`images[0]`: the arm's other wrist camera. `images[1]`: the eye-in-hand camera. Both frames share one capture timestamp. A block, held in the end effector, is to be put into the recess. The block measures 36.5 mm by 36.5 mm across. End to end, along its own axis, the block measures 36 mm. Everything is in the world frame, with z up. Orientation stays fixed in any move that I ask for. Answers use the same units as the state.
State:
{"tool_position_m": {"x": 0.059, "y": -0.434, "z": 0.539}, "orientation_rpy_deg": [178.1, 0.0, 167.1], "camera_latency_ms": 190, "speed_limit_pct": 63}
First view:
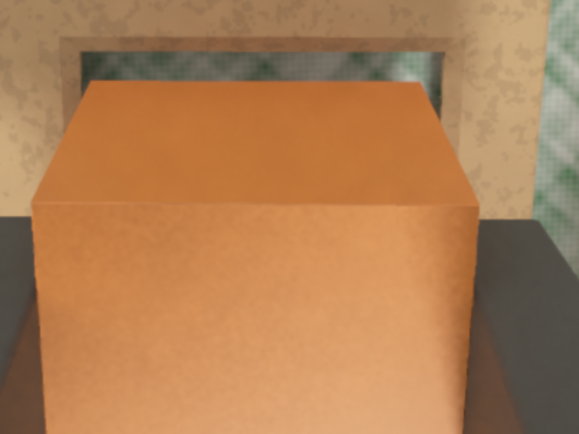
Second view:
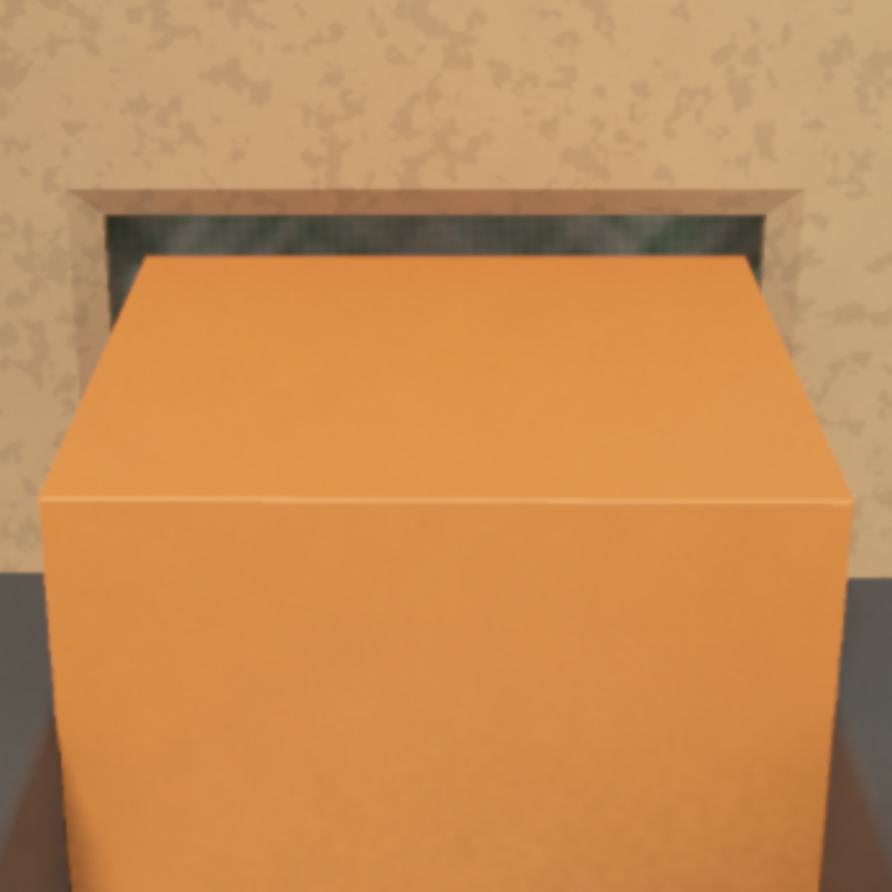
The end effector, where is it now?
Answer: {"x": 0.059, "y": -0.434, "z": 0.539}

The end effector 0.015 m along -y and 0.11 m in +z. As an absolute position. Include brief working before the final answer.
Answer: Now at {"x": 0.059, "y": -0.434, "z": 0.539}
Move by {"x": 0.000, "y": -0.015, "z": 0.110}
x: 0.059 + 0.000 = 0.059
y: -0.434 - 0.015 = -0.449
z: 0.539 + 0.110 = 0.649
Answer: {"x": 0.059, "y": -0.449, "z": 0.649}
